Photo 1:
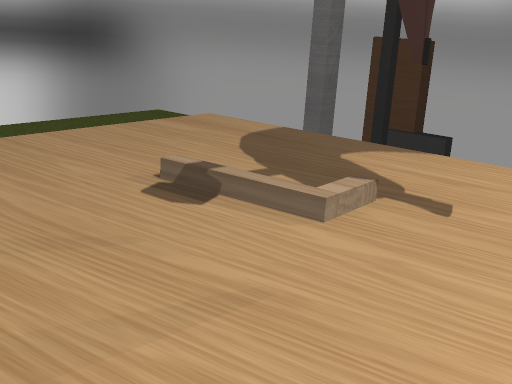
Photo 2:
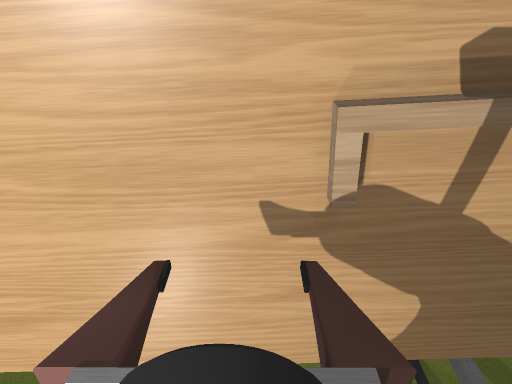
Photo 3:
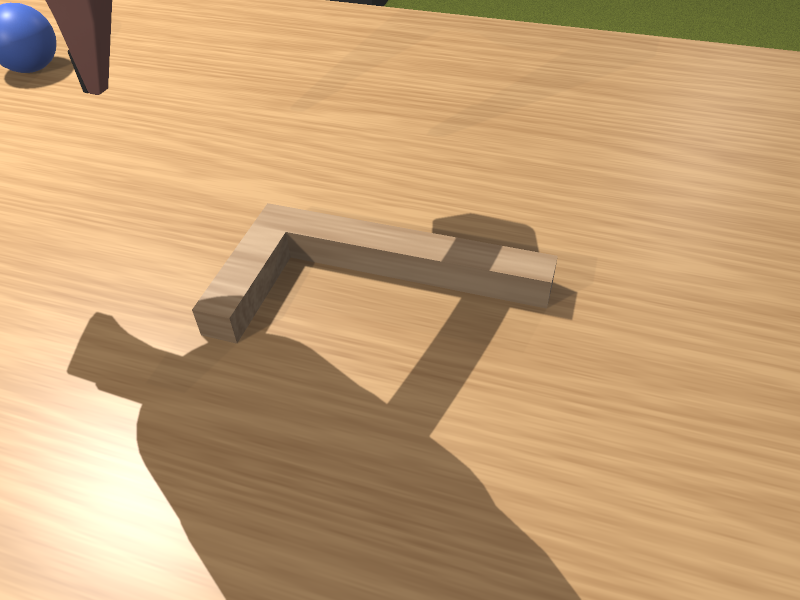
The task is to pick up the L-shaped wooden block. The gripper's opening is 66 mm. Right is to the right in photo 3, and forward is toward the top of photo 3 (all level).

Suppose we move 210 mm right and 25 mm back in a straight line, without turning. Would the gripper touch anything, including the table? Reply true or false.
false
